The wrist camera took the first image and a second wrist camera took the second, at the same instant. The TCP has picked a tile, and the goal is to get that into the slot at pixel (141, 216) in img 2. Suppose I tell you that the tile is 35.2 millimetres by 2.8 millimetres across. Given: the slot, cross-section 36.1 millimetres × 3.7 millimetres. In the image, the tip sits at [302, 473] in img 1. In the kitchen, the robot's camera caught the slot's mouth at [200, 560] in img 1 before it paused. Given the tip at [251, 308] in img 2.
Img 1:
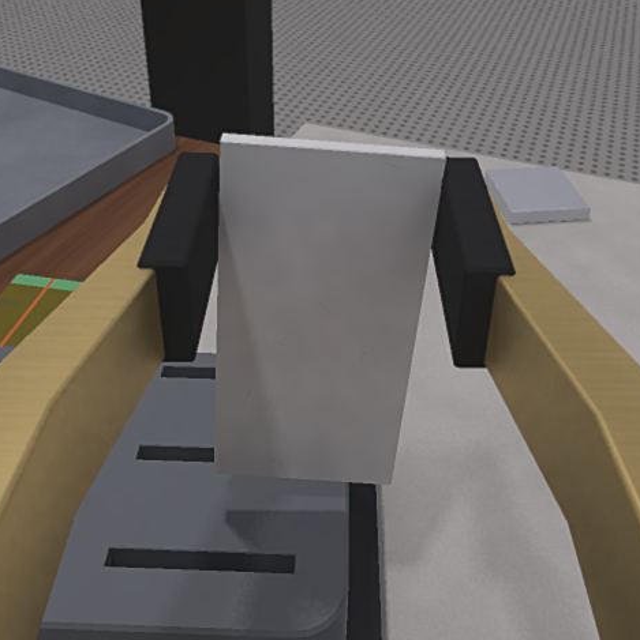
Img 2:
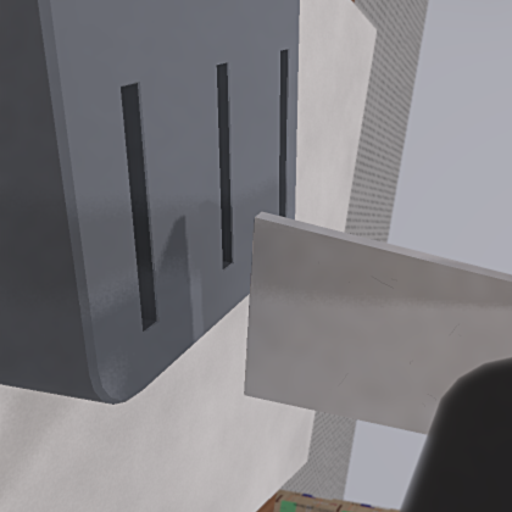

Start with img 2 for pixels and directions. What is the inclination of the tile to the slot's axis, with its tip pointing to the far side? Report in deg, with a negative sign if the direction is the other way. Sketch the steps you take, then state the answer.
Tip at [251, 308]
30 mm back along its center line: [425, 349]
If it were straight, that would be at [425, 342]
The difference has a component of 1.4 px to the far side
At about 0.86 px/mm, that's 1.4 / 0.86 = 1.6 mm
Its tail end leans asin(1.6 / 30) = 3° that way, so its tip points to the near side
Final answer: -3
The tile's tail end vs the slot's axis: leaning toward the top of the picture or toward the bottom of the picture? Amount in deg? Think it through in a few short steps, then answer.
Tip at [251, 308]
30 mm back along its center line: [425, 349]
If it were straight, that would be at [425, 342]
The difference has a component of 7.4 px toward the bottom of the picture
At about 5.67 px/mm, that's 7.4 / 5.67 = 1.3 mm
Its tail end leans asin(1.3 / 30) = 2° that way, so its tip points toward the top of the picture
Final answer: 2° down
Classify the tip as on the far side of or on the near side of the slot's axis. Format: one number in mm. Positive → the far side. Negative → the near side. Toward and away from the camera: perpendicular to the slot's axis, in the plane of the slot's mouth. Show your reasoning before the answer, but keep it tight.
Img 2: tip at [251, 308], slot at [141, 216]
Img 1: tip at [302, 473], slot at [200, 560]
Let g be the gap along the axis, d the offset away from img 2's camera, and s the offset downward in img 2
s ≈ 10.8 mm
In img 2 it looks 17.8 mm out along the axis: 0.87 g + 0.49 d - 0.03 s = 17.8
In img 1 it looks 21.5 mm across the axis (right is positive): 0.68 d + 0.73 s = 21.5
Solving: g = 9.6 mm, d = 20.0 mm
Final answer: 20.0
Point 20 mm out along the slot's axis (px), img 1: [193, 490]
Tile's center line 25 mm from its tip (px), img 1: [311, 379]
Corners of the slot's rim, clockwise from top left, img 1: [109, 547], [295, 554], [294, 573], [103, 565]
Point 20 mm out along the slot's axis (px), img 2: [285, 245]
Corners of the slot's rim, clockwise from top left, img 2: [121, 87], [139, 83], [158, 321], [143, 332]
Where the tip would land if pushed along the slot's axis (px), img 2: [194, 297]
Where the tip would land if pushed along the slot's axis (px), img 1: [302, 505]
